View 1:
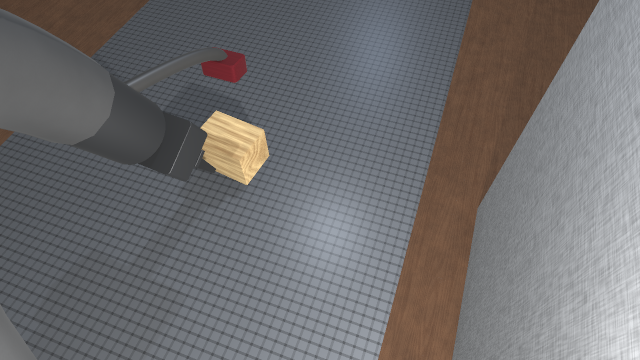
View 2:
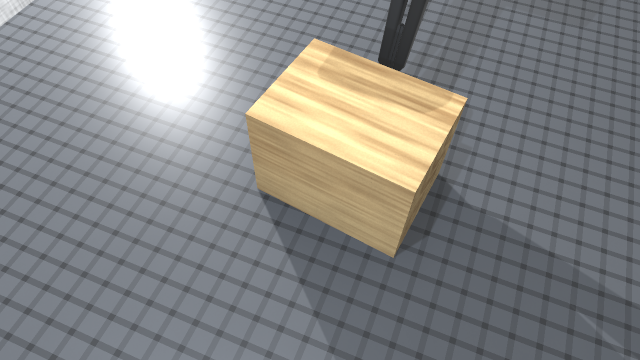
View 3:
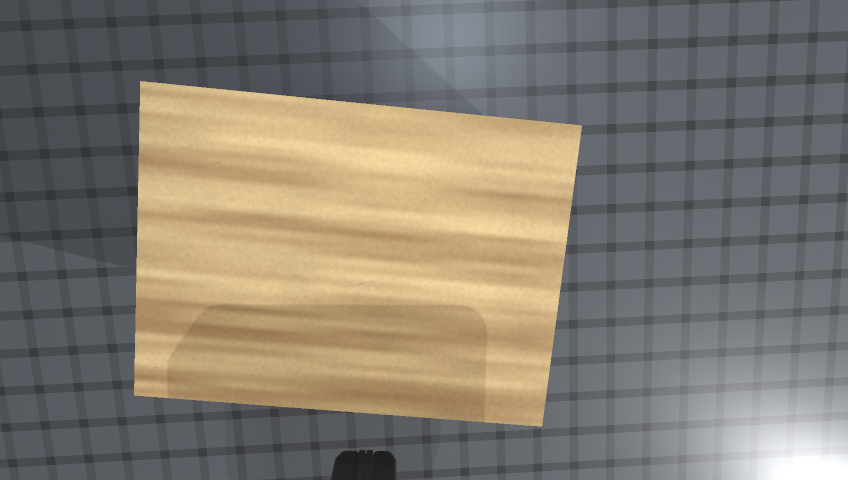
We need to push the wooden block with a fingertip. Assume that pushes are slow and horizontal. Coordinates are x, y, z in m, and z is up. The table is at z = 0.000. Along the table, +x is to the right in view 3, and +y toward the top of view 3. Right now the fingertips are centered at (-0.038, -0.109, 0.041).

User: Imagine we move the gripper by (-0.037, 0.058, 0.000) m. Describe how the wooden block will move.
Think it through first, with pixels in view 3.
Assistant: The push goes from (366, 458) to (197, 221).
In view 3, it goes mostly up.
The center of mass is at (366, 242). Projected to the push's height, it's at (361, 249).
The push's line passes left of the center of mass.
Pushing up, left of the center of mass, turns it clockwise.
Answer: It slides, and turns clockwise by about 35° (seen from above).

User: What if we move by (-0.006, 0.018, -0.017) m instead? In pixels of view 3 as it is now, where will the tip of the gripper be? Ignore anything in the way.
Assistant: (349, 362)

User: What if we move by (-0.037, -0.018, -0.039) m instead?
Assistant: (264, 443)
